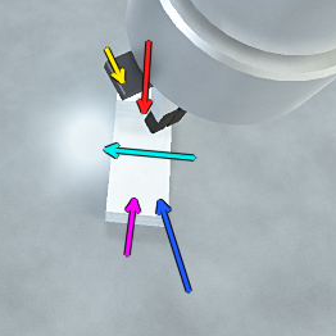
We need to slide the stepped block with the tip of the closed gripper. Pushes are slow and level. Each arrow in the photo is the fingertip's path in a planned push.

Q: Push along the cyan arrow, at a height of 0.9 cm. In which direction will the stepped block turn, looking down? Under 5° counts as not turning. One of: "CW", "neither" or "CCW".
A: CW
